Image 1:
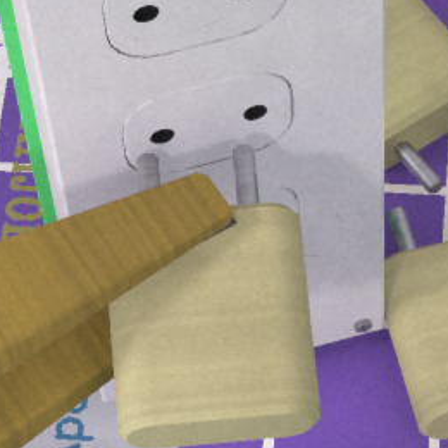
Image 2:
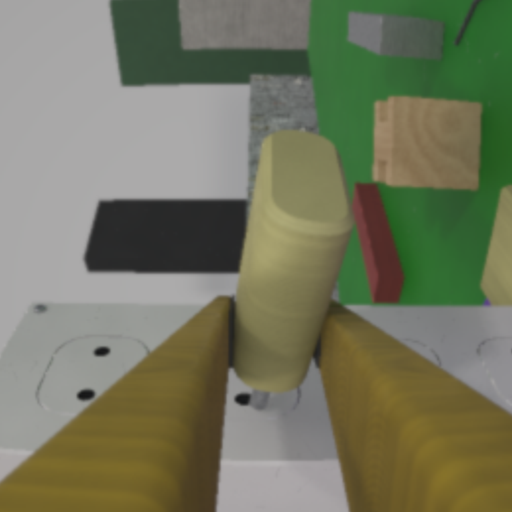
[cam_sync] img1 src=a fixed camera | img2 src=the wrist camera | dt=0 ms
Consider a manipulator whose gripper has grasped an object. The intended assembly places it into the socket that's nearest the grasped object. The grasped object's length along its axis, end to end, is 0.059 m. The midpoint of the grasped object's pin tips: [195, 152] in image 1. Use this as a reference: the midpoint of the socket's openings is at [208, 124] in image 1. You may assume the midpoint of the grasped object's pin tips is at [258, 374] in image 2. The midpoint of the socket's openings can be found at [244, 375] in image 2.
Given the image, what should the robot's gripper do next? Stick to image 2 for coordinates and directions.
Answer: Tilt the object's back end 8.2° to the left and 10.7° away from the viewer, pivoting on its leading end. Move the object 3 mm to the left and 4 mm away from the viewer. Then slide it straight in.
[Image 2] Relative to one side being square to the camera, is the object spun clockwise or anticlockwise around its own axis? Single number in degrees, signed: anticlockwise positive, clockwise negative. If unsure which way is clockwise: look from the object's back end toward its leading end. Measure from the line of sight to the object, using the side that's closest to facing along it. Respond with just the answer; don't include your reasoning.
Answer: 9.3
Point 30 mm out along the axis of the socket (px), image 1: [249, 249]
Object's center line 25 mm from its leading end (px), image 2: [275, 301]
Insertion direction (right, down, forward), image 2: [-0.01, 0.86, 0.50]
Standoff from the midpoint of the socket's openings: 3 mm
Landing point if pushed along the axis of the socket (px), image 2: [258, 385]
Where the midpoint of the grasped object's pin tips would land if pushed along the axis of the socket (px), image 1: [190, 139]
